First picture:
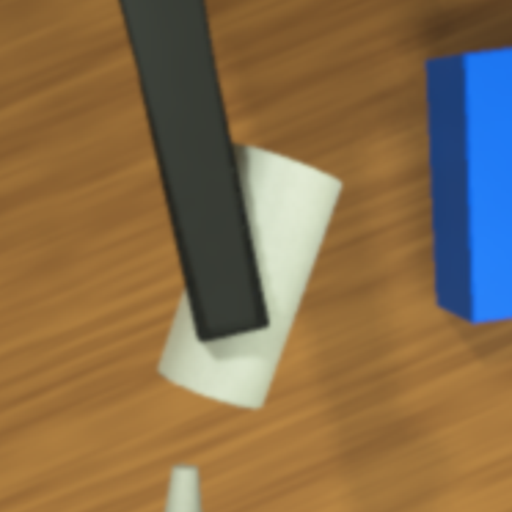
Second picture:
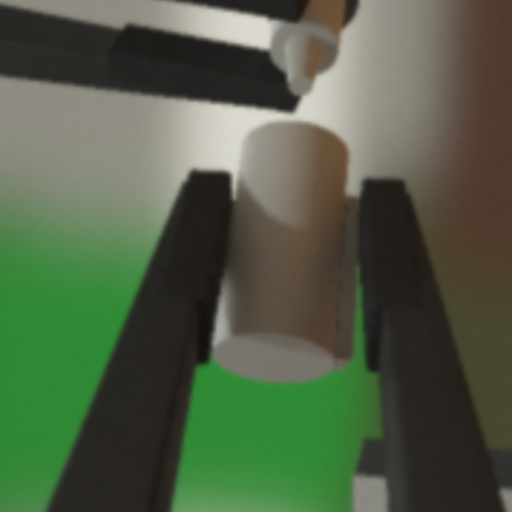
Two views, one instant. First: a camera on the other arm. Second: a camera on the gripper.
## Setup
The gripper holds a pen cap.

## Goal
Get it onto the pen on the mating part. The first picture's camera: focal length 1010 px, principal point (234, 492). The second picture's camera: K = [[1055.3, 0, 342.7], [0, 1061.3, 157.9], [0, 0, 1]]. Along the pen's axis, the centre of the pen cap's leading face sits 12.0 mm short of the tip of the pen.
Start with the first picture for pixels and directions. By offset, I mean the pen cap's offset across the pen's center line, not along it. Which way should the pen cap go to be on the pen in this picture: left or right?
left

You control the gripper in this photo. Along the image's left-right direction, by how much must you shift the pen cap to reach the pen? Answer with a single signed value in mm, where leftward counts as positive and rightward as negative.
+3 mm

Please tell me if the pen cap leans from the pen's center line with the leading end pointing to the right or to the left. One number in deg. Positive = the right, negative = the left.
-16
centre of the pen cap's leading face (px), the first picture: (209, 388)
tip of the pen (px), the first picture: (185, 466)
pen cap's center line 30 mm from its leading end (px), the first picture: (278, 190)
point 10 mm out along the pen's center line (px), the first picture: (188, 401)
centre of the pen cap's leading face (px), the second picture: (295, 150)
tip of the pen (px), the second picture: (301, 86)
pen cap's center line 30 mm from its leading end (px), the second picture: (275, 333)
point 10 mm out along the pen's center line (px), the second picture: (297, 125)
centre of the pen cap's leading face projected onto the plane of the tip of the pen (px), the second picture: (299, 101)
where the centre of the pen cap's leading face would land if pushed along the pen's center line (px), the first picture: (205, 467)

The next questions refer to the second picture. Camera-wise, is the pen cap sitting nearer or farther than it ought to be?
farther

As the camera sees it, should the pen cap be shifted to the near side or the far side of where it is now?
the near side
